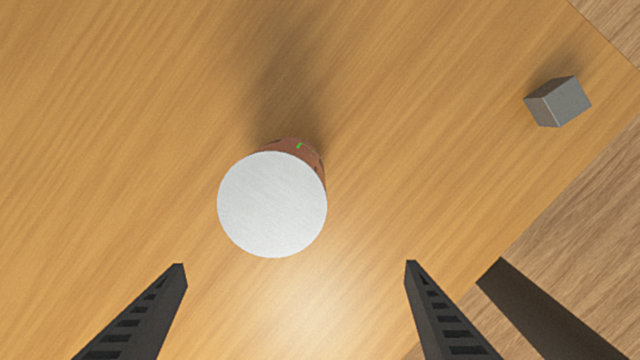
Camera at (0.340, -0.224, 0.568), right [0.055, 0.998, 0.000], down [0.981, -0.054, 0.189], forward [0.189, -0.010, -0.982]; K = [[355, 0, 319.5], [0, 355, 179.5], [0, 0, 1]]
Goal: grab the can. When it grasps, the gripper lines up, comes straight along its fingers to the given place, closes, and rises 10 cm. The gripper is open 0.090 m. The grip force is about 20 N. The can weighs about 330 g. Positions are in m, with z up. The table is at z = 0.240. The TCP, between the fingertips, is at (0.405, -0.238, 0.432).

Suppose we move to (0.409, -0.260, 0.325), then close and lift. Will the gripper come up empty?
No.

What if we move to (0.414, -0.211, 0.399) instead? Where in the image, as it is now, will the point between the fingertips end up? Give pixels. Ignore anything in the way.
(354, 257)

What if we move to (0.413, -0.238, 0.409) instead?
(299, 267)

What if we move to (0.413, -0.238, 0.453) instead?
(292, 320)

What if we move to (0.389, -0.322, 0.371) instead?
(154, 206)

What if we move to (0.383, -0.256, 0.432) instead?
(245, 224)

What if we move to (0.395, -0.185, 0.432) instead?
(424, 244)

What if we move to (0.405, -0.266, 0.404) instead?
(242, 250)

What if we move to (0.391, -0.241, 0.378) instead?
(294, 205)
